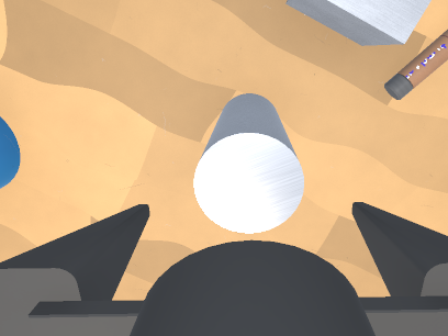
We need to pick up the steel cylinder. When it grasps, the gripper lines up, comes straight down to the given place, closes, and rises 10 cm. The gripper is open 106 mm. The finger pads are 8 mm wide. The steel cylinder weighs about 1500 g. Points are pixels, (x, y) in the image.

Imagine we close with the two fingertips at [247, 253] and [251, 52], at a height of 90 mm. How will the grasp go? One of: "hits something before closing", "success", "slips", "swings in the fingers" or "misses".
success
